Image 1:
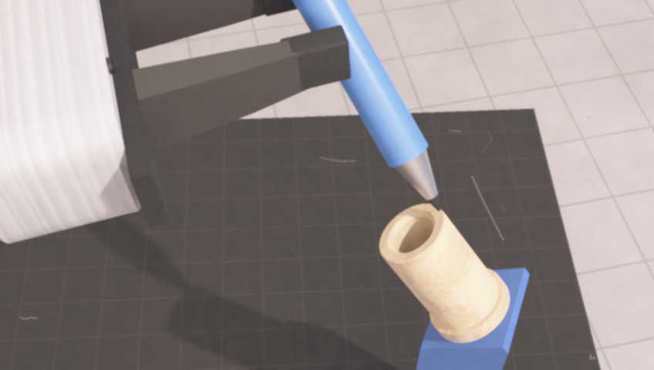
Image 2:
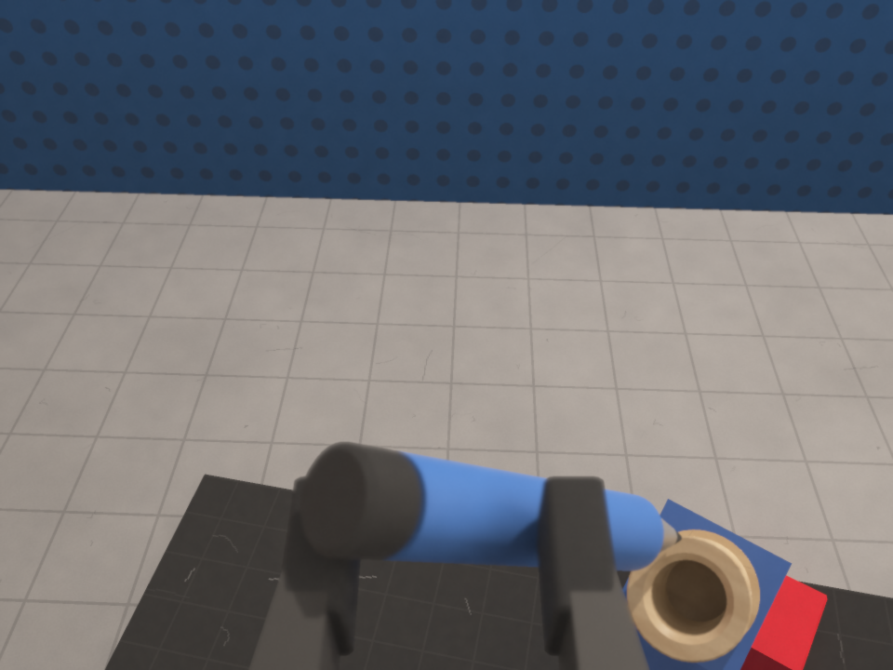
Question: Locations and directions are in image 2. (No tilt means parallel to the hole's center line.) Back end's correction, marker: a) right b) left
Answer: a
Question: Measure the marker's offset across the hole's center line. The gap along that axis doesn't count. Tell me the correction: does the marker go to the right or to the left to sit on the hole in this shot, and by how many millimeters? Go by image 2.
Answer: To the right, 1 millimeter
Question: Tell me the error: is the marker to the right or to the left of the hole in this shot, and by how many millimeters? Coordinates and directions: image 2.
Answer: To the left, 1 millimeter
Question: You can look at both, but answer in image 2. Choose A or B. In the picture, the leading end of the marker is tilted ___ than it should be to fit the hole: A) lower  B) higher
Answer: A
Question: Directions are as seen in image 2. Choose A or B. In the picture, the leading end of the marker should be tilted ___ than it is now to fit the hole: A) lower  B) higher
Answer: B
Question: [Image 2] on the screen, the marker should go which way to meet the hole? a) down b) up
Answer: a
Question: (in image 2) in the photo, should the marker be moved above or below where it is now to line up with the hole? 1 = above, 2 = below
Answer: 2
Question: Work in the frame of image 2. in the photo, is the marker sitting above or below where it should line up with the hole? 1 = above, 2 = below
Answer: 1
